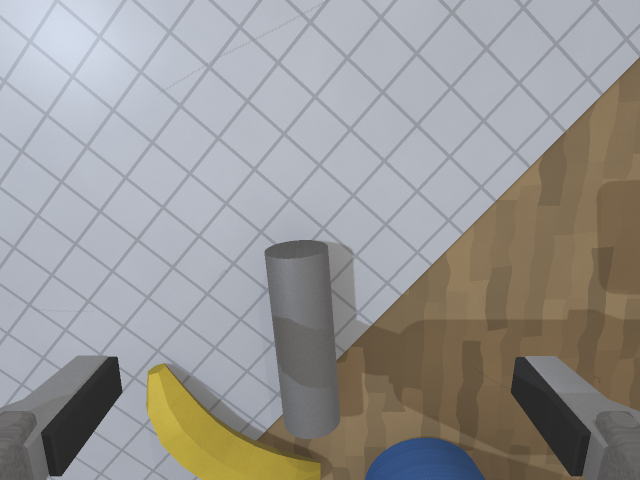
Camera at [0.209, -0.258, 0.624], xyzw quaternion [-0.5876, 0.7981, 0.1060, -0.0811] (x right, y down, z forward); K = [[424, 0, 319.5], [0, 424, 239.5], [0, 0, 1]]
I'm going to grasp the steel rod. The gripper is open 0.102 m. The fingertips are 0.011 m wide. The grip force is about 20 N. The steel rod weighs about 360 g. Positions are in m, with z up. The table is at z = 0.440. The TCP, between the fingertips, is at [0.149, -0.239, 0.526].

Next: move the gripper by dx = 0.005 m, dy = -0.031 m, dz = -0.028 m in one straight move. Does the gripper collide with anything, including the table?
No.

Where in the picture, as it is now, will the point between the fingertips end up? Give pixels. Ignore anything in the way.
[405, 285]
